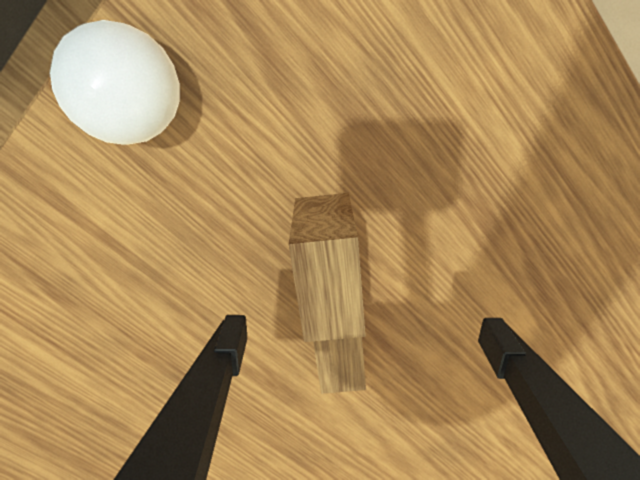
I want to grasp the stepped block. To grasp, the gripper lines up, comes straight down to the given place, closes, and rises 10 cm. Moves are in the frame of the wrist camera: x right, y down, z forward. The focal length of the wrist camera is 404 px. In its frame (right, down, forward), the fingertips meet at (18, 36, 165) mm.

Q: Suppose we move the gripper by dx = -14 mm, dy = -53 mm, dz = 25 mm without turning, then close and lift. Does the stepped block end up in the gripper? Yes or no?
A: No

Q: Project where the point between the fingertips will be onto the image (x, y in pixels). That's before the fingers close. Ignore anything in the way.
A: (327, 204)
